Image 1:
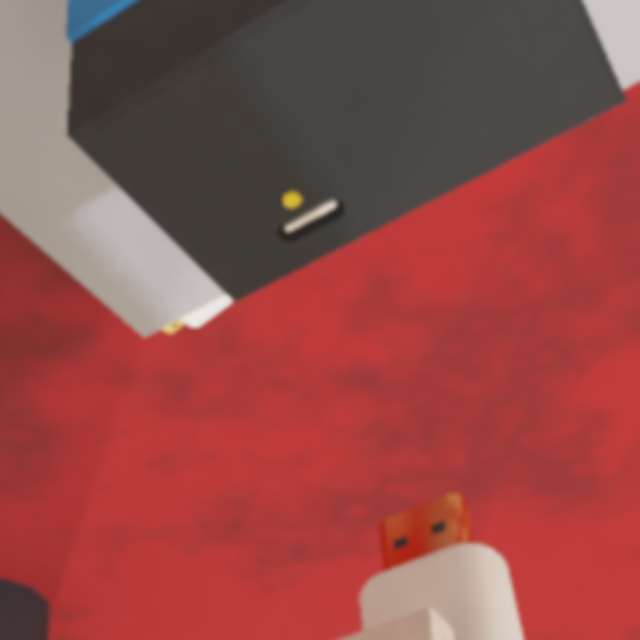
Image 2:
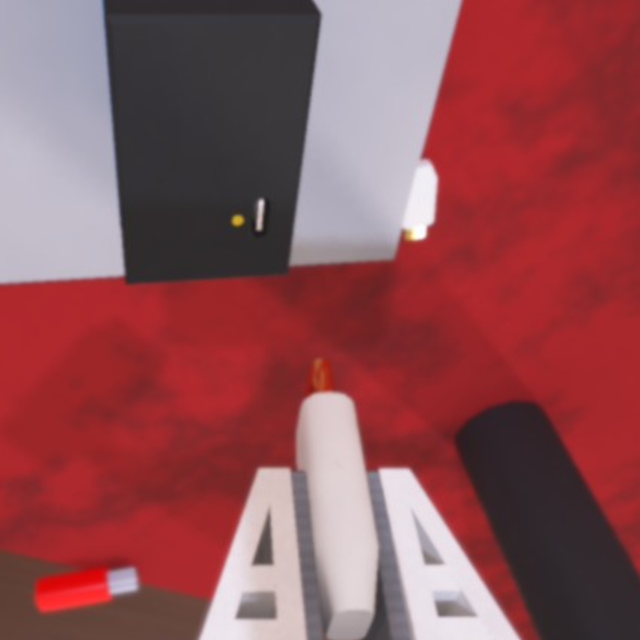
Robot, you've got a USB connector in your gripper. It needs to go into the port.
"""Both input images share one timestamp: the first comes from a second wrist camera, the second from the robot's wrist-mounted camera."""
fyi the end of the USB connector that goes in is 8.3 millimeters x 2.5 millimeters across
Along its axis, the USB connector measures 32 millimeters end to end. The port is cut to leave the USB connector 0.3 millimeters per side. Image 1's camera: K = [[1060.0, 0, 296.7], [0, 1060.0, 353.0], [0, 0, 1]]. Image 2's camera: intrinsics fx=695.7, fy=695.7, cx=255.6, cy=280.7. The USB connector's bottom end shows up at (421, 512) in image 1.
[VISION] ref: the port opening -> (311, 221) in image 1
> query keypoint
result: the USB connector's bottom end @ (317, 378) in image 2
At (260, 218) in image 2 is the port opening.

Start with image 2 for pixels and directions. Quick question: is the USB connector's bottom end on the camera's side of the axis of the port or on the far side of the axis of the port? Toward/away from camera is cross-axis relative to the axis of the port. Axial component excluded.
camera's side
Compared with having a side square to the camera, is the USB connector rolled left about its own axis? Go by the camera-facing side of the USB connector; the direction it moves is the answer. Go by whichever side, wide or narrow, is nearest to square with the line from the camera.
no
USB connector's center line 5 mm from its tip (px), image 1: (428, 558)
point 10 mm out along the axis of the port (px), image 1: (321, 281)
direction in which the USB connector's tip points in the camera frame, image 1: [-0.04, -0.67, 0.74]
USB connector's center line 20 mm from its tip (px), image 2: (335, 516)
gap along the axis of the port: 42.8 mm
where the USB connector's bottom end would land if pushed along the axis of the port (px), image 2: (261, 192)
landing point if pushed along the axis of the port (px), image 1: (352, 197)
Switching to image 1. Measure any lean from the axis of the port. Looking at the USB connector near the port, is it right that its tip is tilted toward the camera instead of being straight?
No
